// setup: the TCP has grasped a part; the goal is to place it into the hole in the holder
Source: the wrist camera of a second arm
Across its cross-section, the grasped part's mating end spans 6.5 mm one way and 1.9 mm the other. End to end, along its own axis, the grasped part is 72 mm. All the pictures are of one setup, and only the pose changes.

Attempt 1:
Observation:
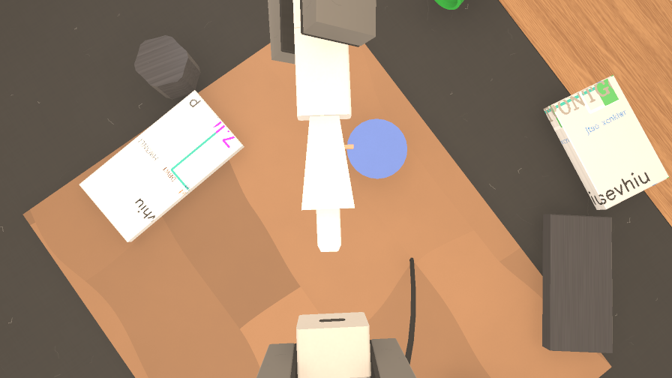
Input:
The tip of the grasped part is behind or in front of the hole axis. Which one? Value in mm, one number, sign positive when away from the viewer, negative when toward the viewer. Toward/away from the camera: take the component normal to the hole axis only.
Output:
0
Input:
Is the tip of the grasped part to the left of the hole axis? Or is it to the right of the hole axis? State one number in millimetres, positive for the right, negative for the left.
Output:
0
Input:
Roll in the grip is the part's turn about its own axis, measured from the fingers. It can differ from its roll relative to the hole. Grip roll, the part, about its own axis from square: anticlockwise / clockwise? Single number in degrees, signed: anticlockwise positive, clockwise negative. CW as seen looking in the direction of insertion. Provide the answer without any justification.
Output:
-30
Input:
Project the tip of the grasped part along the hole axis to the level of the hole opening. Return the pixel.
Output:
[332, 320]

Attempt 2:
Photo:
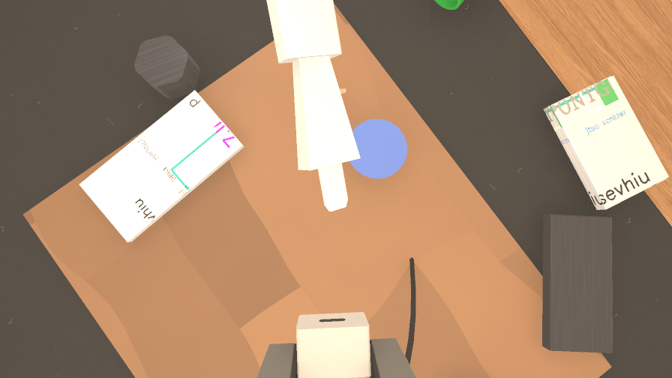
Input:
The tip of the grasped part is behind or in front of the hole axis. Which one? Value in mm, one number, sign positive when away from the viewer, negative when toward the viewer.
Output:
-9
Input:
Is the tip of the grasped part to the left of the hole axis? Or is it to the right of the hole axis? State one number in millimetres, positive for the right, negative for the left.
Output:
+2
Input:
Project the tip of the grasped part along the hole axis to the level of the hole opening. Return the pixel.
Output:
[342, 329]

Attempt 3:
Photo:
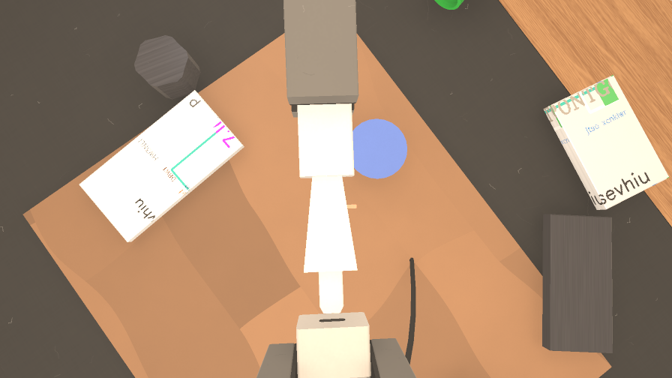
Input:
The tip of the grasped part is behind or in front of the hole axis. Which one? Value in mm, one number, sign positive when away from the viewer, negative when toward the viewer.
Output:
0
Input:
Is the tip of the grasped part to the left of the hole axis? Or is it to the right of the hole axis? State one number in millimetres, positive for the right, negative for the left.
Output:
0
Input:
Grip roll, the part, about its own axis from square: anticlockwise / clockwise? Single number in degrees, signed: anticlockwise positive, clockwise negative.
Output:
0
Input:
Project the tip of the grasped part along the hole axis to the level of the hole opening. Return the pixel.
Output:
[332, 320]

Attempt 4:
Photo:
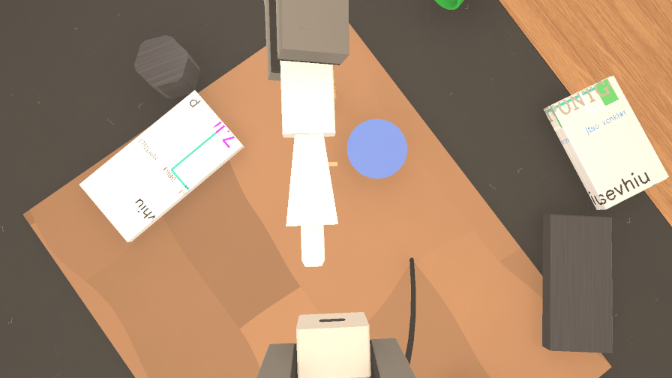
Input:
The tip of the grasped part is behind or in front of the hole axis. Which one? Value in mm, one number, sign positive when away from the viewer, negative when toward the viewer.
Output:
+3
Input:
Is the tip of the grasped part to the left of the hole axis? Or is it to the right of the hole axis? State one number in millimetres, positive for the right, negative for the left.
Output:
-5
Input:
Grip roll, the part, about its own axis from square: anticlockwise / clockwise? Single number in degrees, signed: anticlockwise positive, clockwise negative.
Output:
-14
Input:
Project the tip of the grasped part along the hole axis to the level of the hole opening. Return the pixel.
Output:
[315, 317]

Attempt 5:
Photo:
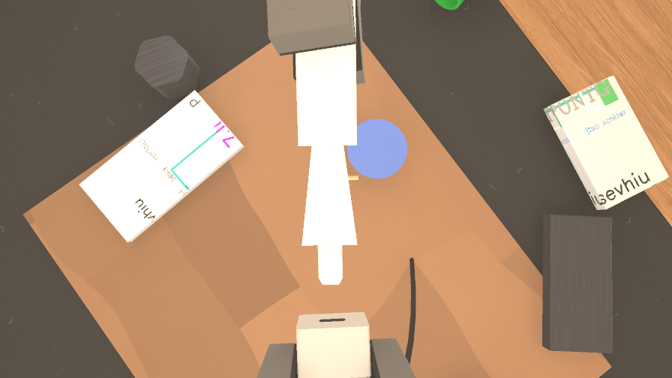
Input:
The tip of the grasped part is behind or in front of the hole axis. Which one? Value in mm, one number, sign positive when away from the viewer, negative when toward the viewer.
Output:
-1
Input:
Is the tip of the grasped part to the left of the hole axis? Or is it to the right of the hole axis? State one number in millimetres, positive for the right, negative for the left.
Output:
0
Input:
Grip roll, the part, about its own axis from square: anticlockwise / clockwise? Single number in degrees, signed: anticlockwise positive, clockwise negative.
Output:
+10
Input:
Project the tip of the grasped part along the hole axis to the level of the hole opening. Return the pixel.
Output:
[332, 321]

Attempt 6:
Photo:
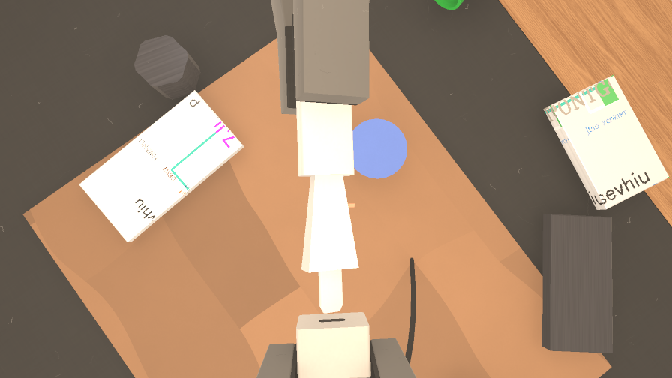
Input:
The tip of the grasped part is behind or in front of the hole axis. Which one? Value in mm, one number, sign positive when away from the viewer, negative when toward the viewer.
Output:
0
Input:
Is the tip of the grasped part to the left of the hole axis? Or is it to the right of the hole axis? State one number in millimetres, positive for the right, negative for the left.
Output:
0
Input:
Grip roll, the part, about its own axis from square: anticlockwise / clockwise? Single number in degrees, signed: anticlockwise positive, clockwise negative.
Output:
0
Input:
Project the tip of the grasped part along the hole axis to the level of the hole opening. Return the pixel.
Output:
[331, 320]
